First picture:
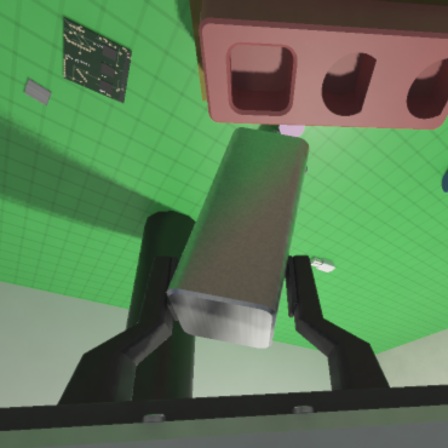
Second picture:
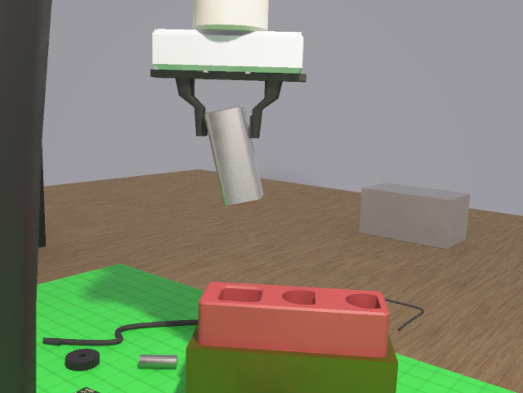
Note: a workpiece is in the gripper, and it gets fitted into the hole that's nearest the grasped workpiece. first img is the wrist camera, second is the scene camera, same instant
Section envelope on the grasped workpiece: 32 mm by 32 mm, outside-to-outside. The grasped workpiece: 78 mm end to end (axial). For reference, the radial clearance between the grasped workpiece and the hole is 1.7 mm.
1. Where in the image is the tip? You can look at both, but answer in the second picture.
(244, 200)

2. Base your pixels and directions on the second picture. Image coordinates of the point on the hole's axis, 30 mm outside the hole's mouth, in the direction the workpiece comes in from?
(241, 259)

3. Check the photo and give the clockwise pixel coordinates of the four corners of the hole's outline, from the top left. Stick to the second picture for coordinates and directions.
(223, 285), (262, 287), (259, 301), (216, 299)

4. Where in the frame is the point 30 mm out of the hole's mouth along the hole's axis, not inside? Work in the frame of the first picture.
(263, 113)

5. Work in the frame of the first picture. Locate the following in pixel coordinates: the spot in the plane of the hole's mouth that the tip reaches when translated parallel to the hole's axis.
(262, 68)

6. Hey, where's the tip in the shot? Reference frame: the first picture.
(269, 164)

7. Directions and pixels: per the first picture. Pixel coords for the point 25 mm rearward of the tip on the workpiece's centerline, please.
(258, 204)

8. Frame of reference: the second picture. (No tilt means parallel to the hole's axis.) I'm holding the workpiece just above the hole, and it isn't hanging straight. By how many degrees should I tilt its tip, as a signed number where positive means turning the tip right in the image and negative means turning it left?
-14°

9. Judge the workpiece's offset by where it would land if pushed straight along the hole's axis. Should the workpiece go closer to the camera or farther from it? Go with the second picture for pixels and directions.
Closer

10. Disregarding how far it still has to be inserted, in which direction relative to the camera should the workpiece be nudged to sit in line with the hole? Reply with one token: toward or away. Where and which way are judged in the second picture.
toward

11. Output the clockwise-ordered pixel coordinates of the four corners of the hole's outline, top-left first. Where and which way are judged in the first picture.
(228, 45), (295, 49), (288, 113), (232, 111)

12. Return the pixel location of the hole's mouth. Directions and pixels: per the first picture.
(261, 82)

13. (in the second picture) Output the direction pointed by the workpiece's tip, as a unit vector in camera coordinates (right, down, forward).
[0.20, 0.97, 0.14]

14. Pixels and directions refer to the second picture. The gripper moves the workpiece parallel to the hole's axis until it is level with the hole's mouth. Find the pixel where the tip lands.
(241, 290)

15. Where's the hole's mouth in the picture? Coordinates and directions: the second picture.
(240, 293)

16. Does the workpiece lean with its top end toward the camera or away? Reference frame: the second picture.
away

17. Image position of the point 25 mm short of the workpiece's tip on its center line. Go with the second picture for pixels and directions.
(238, 172)
